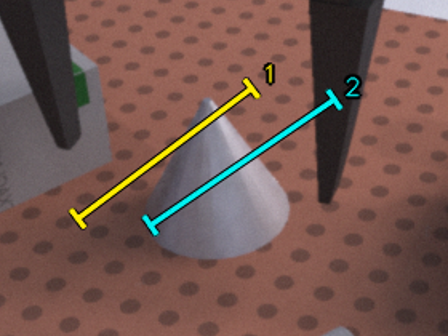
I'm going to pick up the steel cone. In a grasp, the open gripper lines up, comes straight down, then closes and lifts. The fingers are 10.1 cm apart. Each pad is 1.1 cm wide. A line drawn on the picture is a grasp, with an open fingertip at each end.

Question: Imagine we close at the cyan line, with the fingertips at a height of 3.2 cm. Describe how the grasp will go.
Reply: A finger catches its edge, and pushes it aside.
